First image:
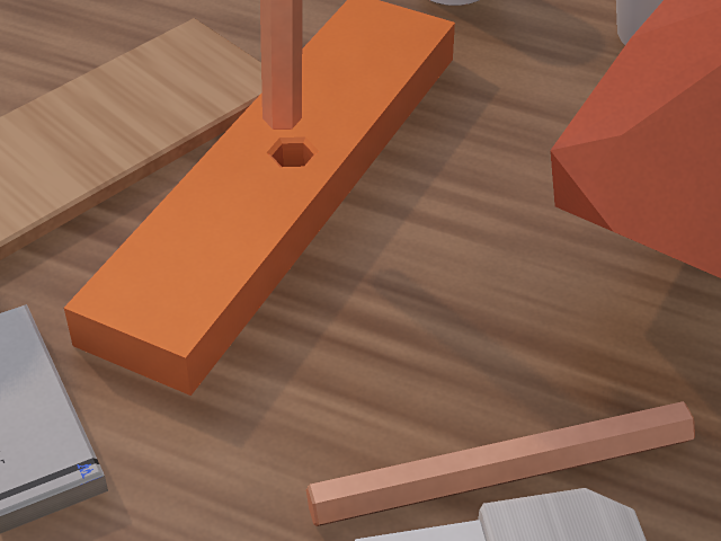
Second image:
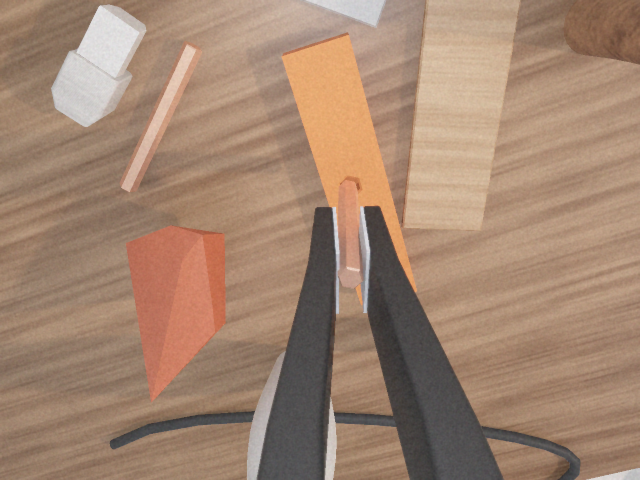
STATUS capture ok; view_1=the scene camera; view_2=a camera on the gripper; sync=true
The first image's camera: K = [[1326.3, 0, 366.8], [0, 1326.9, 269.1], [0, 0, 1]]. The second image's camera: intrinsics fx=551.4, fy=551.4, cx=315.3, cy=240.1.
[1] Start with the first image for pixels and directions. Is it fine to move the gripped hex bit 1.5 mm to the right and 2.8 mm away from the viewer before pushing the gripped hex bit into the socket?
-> No. Tilt the gripped hex bit's rear end 2° to the left, pivoting on its tip. Then make that move, and slide it straight in.
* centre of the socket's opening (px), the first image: (292, 151)
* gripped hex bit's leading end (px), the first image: (282, 120)
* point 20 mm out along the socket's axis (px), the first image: (288, 58)
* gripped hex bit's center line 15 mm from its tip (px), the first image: (281, 46)
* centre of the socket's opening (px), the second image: (350, 186)
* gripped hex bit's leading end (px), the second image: (348, 188)
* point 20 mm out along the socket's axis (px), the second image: (352, 208)
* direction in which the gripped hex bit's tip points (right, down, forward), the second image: [0.04, -0.46, 0.88]
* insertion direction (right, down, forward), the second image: [0.02, -0.43, 0.90]
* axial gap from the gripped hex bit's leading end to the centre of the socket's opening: 9.4 mm
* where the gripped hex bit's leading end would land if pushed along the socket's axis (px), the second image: (347, 178)
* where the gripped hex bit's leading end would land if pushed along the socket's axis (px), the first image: (284, 162)
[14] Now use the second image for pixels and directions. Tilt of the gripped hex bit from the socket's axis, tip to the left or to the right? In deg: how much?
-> 1° right
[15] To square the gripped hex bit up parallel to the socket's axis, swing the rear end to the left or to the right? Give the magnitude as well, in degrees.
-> 1° right
